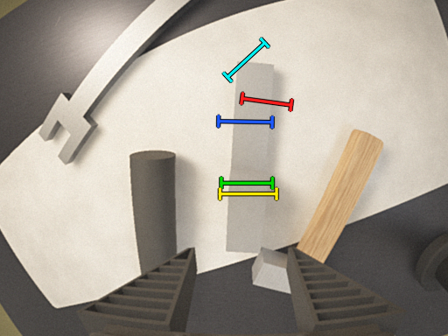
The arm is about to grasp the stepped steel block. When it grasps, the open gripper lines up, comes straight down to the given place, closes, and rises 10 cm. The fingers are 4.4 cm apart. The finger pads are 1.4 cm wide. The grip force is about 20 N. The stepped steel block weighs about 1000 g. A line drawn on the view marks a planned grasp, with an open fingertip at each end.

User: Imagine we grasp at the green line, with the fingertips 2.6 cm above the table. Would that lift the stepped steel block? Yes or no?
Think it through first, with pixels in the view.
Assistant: Open fingertips: (221, 183) and (272, 183)
Way in: clear.
The fingers overlap it by 1.7 cm from their tips.
Width at the pads: 3.1 cm
Once gripped, the pads press on it head-on.
Weight: about 1000 g
Center of mass: (247, 179), 0.0 cm horizontally from the middle of where it's gripped
The pads can hold that.
Answer: Yes
